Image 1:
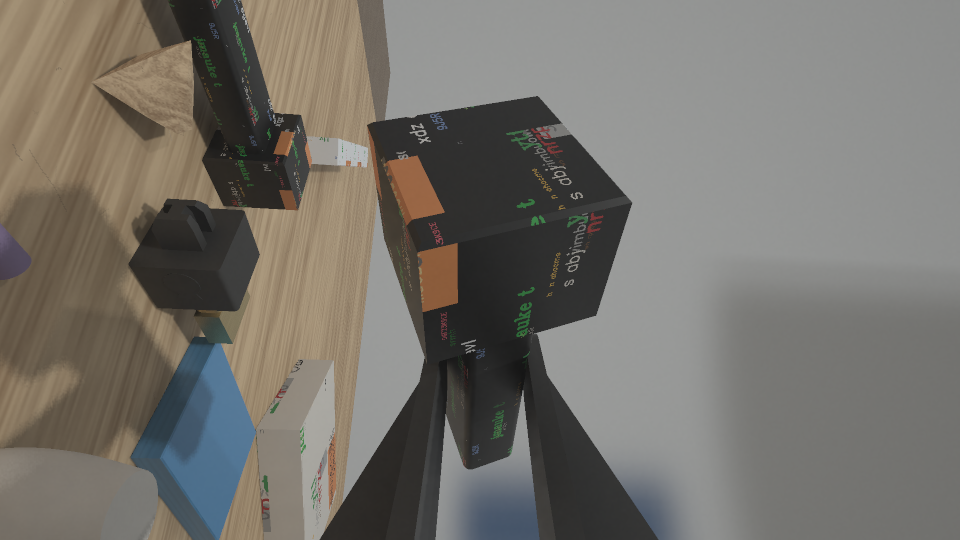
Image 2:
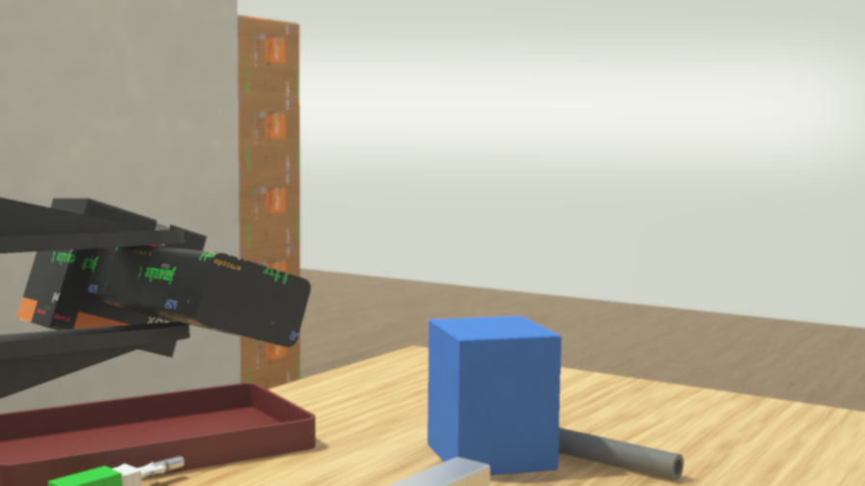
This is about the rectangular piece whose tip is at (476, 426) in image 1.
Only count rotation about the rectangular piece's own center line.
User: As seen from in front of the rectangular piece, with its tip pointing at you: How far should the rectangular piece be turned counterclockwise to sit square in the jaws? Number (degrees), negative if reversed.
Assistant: 20

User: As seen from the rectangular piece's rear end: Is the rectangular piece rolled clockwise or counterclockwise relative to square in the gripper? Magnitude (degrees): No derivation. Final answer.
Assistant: counterclockwise, 20 degrees

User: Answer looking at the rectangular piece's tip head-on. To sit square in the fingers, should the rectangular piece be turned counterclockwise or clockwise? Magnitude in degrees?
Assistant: counterclockwise, 20 degrees

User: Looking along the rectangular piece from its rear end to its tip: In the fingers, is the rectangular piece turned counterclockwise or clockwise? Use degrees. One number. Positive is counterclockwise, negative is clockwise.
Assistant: 20

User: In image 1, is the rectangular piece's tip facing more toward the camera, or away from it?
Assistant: away
